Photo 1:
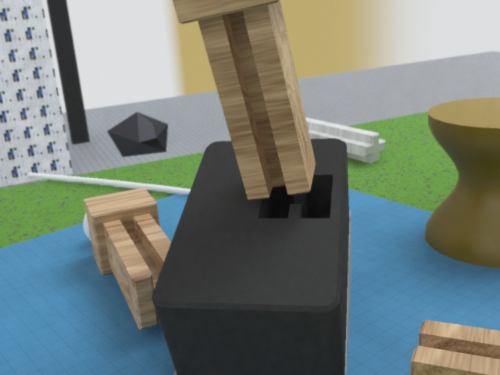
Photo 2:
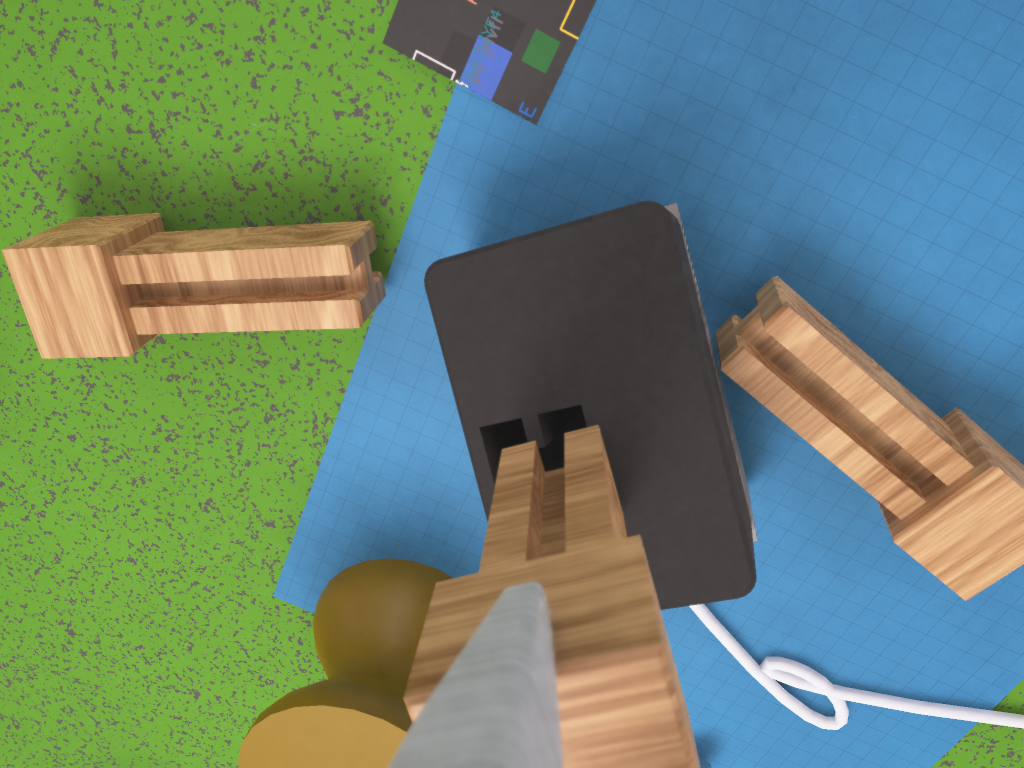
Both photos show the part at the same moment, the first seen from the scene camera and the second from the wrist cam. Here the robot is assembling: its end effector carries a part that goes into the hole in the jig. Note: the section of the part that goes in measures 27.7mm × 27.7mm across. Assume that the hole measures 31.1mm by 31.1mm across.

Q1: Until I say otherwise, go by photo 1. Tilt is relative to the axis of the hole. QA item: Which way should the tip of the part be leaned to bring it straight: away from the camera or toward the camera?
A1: The tip should be leaned 11° away from the camera.
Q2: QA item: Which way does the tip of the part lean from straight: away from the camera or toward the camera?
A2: The tip leans 11° toward the camera.
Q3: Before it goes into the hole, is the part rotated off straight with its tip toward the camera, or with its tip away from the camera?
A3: It's rotated with its tip toward the camera.
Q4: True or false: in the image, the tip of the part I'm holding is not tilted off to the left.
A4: True
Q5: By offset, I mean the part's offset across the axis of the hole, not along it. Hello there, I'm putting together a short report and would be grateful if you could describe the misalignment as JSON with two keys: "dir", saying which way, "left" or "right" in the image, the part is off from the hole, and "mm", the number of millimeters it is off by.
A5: {"dir": "left", "mm": 5}
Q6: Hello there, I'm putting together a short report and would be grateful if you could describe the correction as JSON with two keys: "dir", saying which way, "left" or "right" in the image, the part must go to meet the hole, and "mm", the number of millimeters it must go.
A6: {"dir": "right", "mm": 5}
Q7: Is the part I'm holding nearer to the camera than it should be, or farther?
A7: It's farther than it should be.
